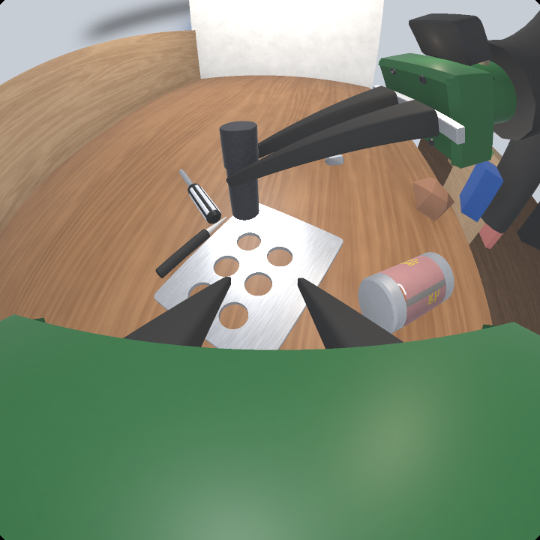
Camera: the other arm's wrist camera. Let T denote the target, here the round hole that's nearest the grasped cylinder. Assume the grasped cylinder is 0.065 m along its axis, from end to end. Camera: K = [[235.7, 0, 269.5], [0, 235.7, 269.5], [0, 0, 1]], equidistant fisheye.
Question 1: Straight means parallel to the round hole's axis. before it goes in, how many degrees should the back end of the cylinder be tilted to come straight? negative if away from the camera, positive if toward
+3°
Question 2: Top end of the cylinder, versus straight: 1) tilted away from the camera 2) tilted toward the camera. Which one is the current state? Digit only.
1
